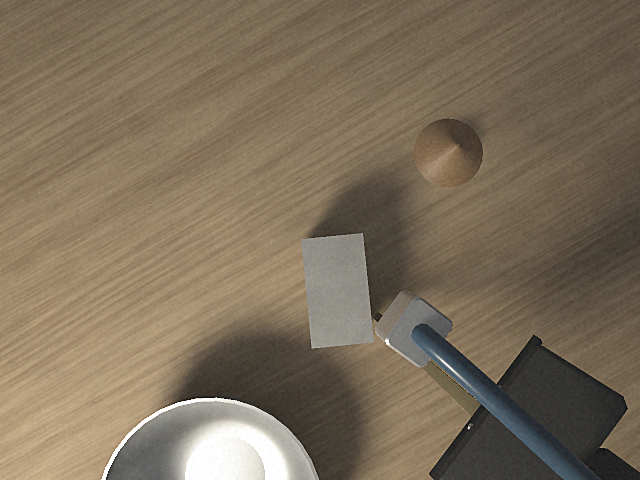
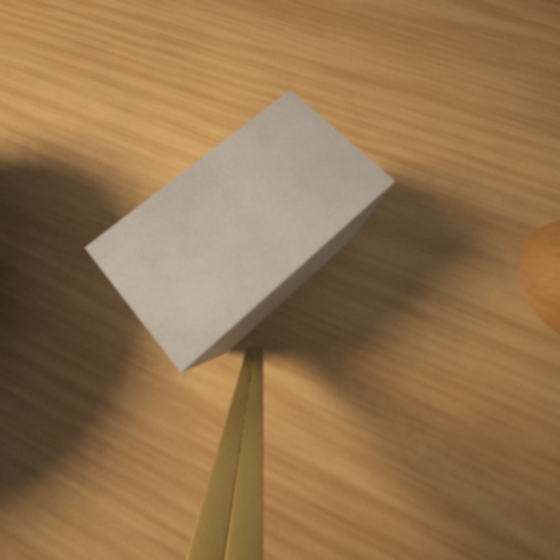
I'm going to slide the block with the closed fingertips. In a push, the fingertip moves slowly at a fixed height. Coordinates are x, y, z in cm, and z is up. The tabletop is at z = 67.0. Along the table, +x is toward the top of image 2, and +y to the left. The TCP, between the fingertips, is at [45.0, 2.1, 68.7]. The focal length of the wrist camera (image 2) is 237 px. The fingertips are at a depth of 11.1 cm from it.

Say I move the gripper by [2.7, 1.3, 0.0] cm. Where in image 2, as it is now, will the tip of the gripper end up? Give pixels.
[229, 293]

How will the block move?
It slides, and turns clockwise by about 15° (seen from above).

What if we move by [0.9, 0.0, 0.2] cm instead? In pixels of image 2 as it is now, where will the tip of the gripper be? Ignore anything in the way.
[255, 329]

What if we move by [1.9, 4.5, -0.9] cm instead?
[171, 309]

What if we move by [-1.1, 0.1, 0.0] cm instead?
[252, 375]

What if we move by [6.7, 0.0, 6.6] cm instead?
[228, 95]
